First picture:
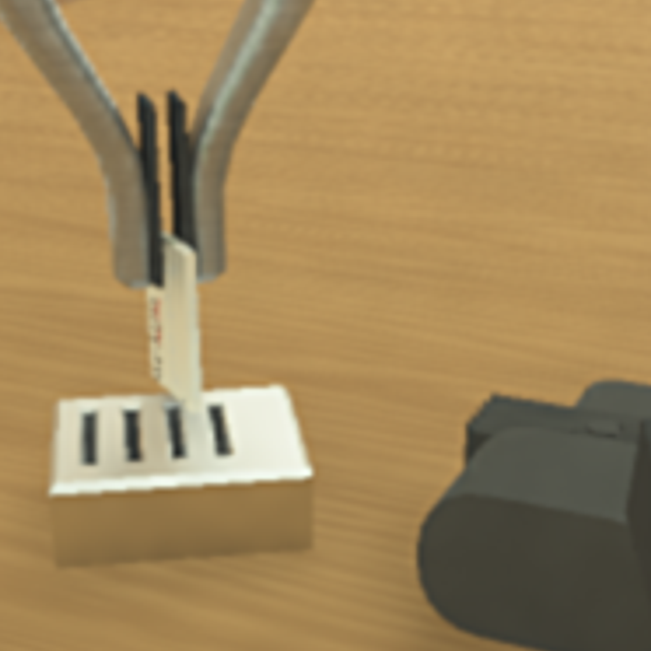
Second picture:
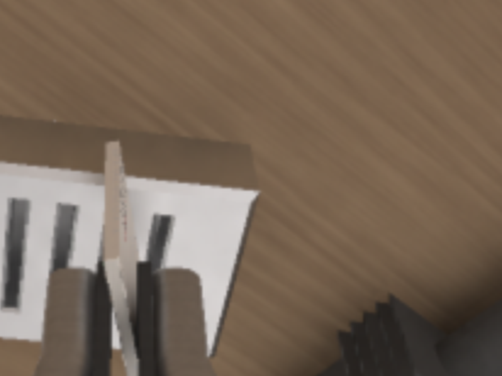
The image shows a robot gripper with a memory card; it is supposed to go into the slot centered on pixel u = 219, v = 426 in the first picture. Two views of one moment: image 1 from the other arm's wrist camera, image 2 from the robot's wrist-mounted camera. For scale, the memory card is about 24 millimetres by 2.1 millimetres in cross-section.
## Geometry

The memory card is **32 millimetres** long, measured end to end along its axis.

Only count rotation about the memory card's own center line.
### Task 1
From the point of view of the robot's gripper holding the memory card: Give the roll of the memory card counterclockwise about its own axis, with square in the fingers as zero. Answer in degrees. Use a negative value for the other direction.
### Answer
9
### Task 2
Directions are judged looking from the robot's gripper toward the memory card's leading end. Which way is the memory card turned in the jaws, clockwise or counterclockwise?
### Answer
Counterclockwise
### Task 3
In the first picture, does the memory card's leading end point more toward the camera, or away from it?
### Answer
Away
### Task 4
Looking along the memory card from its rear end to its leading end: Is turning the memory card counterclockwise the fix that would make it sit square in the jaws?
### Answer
No
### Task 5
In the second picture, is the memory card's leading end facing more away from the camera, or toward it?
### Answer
Away
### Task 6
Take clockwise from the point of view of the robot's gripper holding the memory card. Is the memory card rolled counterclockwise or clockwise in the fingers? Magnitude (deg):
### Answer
Counterclockwise, 9°
